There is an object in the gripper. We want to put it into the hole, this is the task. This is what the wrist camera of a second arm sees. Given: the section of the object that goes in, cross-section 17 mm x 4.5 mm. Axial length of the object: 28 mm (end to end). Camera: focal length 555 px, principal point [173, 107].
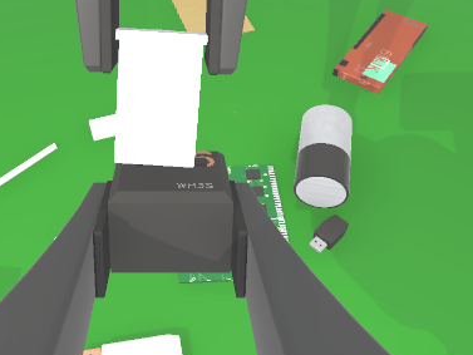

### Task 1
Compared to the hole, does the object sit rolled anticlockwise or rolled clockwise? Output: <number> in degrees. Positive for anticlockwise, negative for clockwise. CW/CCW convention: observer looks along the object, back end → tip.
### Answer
0
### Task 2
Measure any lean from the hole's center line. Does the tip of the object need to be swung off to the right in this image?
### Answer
Yes.
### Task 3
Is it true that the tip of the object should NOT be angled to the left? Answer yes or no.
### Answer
yes
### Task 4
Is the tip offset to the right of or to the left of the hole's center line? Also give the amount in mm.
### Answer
Left, 3.8 mm
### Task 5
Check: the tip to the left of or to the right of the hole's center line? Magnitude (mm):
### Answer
Left, 3.8 mm
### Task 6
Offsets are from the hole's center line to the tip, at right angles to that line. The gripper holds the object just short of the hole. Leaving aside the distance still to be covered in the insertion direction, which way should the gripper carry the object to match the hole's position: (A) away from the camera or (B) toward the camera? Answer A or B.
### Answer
A
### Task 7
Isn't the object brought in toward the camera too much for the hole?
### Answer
Yes
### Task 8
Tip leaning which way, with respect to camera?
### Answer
Toward the camera.
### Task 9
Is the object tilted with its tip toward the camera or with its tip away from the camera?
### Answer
It's tilted 7° with its tip toward the camera.
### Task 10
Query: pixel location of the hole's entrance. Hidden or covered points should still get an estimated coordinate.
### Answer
[170, 161]
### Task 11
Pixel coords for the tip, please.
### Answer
[154, 162]
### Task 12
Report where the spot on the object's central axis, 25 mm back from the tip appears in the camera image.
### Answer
[161, 47]
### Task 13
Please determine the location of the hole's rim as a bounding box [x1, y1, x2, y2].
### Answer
[134, 157, 206, 166]
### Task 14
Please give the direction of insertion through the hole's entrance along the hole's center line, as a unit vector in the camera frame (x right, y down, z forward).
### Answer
[0.00, 0.94, 0.35]
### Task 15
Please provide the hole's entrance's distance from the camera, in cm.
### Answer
13.9 cm
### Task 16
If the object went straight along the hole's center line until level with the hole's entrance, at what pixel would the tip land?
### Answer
[154, 193]
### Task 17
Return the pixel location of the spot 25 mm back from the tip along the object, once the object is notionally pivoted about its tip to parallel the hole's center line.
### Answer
[152, 50]
